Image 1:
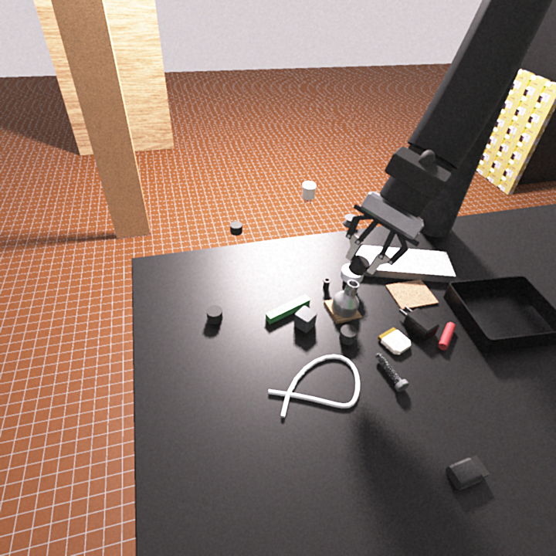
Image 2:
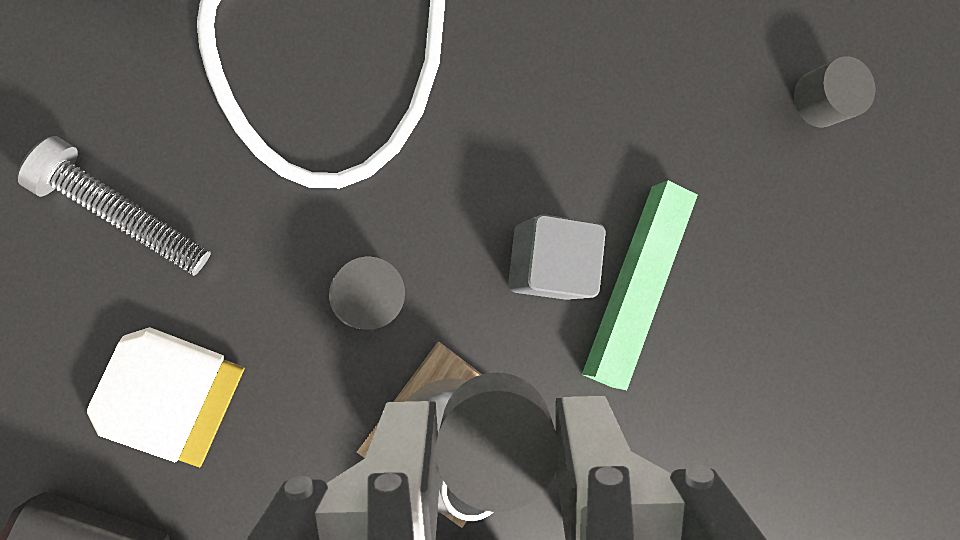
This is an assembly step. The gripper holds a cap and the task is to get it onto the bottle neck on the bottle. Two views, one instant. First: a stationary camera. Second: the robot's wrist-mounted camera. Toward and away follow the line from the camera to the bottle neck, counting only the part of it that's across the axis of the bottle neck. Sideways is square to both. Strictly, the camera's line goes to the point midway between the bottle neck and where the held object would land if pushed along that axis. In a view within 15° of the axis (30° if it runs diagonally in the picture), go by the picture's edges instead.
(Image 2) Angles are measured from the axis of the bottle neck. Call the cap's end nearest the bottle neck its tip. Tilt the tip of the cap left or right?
Left
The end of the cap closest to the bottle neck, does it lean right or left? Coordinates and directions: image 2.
It leans right.
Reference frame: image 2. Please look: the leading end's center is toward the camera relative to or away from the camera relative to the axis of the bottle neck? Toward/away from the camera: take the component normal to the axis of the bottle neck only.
Toward
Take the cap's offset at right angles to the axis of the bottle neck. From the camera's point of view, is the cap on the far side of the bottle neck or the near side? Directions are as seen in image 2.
The near side
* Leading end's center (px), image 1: (356, 270)
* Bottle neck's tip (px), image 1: (353, 283)
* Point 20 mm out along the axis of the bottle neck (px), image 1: (357, 273)
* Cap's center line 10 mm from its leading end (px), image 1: (359, 265)
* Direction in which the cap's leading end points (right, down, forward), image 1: [-0.32, 0.68, 0.66]
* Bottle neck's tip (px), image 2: (473, 489)
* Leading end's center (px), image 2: (496, 426)
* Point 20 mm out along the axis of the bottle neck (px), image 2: (484, 515)
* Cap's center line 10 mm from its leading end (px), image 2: (496, 439)
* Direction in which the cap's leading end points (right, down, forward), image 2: [0.01, -0.06, 1.00]
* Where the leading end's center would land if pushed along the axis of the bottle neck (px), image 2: (468, 385)
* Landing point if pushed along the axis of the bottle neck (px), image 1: (346, 293)
